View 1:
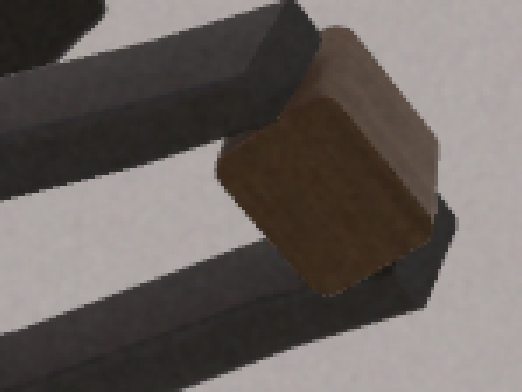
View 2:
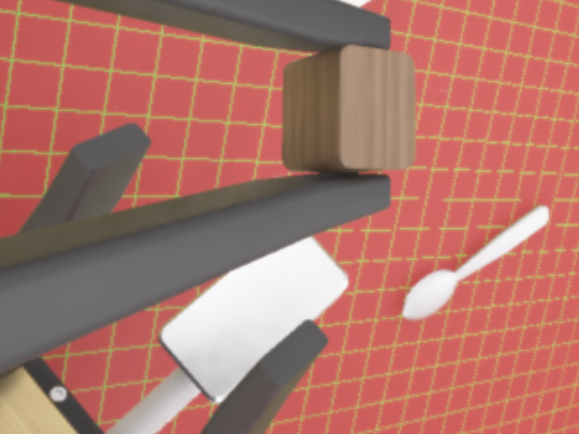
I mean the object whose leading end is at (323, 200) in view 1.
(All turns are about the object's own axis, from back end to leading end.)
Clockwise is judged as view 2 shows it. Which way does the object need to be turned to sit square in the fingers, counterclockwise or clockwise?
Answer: Counterclockwise

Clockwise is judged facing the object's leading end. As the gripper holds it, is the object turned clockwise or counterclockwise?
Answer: Counterclockwise

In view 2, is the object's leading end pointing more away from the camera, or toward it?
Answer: Away

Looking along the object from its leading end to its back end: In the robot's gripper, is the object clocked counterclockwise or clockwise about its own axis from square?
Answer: Counterclockwise
